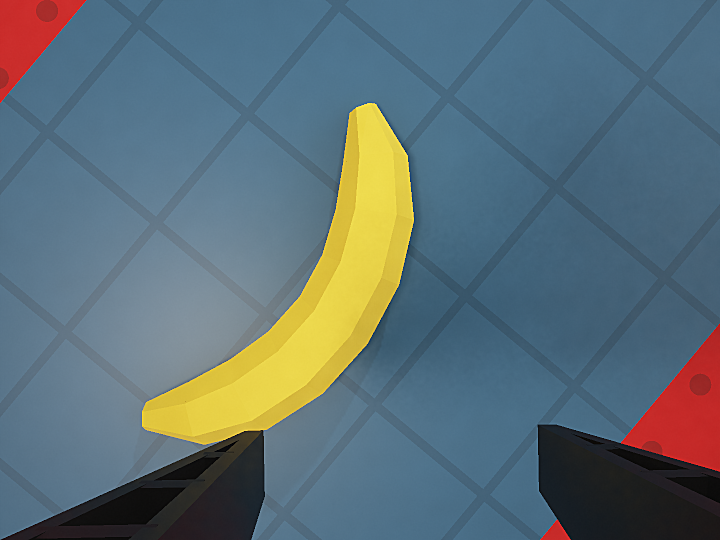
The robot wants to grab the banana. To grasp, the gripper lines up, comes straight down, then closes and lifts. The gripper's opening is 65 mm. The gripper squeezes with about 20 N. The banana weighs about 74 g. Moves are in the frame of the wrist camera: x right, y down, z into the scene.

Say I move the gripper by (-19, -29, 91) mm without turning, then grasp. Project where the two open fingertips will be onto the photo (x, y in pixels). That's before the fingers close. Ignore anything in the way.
(253, 313) and (421, 310)

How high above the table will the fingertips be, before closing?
6 mm

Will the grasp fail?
No
